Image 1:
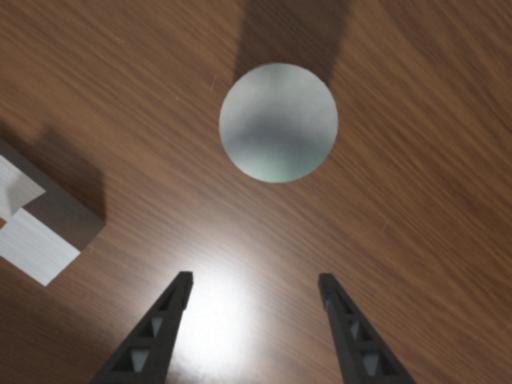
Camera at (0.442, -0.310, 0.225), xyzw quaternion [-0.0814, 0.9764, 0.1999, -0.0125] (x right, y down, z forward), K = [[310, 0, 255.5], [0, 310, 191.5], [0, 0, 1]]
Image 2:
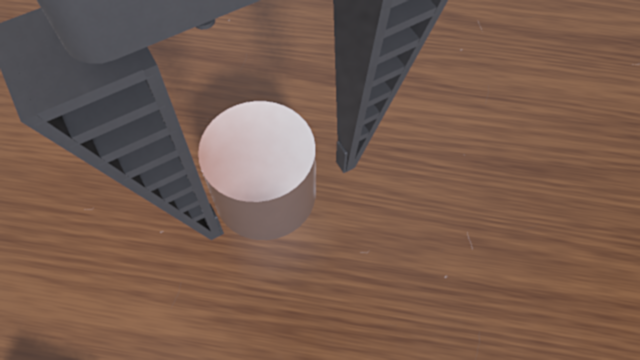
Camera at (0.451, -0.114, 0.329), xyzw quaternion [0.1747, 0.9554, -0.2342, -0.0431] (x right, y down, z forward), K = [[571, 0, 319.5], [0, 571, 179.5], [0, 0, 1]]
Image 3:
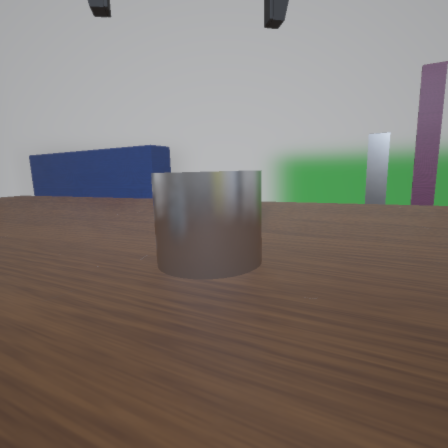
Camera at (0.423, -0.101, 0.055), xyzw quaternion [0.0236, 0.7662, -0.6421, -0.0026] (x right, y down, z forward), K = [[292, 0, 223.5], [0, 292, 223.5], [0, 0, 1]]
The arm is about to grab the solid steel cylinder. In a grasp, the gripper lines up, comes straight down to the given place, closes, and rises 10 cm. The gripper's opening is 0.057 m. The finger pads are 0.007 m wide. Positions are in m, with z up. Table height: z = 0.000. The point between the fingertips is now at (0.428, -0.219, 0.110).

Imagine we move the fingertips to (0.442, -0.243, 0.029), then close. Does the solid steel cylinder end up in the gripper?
No.

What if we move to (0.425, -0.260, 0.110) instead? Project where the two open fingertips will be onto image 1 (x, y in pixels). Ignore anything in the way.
(208, 198) and (348, 200)

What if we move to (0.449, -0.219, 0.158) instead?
(98, 366) and (280, 369)
